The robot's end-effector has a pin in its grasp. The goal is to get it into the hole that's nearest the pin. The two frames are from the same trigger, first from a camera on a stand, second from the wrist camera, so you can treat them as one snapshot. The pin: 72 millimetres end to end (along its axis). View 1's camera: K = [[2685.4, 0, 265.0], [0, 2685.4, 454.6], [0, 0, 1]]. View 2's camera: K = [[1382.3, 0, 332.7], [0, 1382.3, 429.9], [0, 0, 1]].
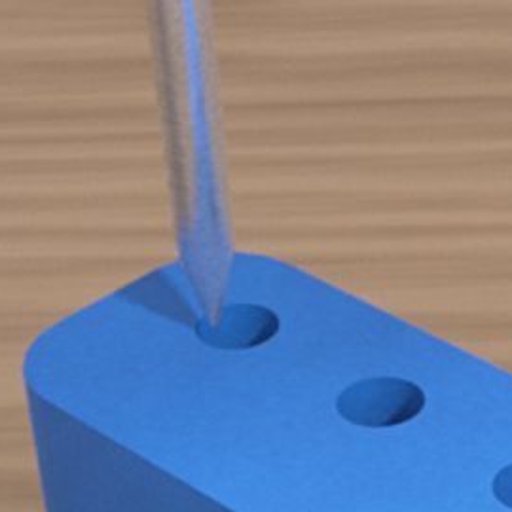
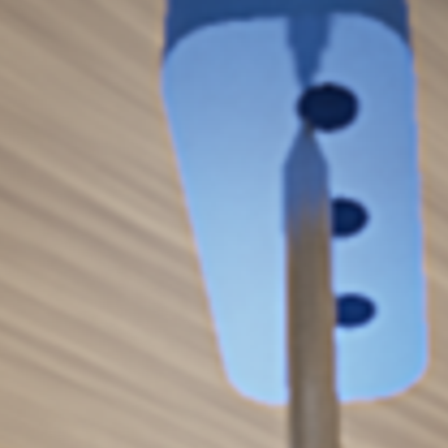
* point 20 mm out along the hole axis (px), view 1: x=213, y=99
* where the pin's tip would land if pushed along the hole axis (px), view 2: x=304, y=110
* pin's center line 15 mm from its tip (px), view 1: x=194, y=153
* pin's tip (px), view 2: x=304, y=120
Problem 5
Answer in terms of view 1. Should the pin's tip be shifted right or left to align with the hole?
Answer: right
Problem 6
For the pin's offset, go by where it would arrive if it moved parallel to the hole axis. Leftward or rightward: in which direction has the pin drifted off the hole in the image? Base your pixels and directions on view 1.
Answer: Leftward
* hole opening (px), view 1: x=237, y=326
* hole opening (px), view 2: x=327, y=108
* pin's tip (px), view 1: x=213, y=323
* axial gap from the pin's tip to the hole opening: 1.5 mm
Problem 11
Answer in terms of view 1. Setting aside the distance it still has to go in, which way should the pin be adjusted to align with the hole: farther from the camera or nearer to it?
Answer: Farther
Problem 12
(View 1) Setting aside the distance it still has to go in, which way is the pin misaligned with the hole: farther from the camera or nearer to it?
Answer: Nearer
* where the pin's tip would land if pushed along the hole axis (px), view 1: x=215, y=339
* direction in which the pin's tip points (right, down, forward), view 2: [-0.03, -0.81, 0.58]
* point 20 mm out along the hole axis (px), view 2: x=333, y=252
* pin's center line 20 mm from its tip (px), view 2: x=308, y=267
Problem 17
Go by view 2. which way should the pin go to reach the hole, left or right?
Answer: right
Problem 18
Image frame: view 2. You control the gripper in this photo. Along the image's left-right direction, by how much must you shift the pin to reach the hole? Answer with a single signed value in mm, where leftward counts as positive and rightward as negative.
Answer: -2.4 mm
